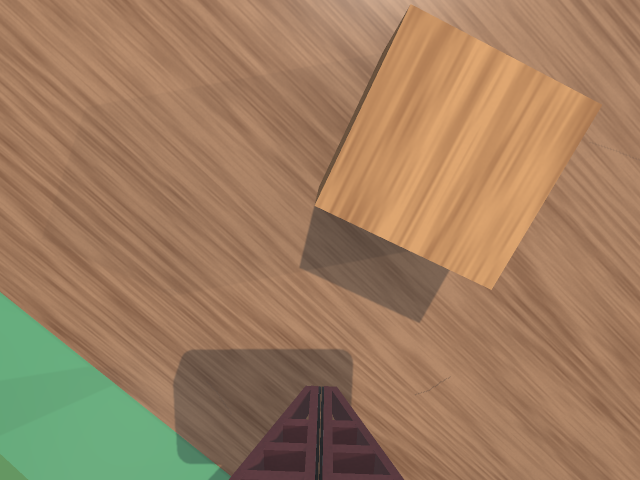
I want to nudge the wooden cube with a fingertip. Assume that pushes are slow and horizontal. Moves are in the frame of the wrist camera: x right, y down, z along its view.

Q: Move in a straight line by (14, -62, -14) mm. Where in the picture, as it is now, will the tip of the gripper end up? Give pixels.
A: (376, 169)

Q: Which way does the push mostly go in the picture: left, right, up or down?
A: up

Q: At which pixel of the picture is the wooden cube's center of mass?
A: (429, 154)

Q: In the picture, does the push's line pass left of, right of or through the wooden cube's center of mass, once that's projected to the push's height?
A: Left of it

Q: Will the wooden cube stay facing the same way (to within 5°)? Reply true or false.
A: false

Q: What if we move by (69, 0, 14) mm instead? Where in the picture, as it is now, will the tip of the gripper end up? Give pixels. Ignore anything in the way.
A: (538, 380)

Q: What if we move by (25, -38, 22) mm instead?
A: (396, 258)
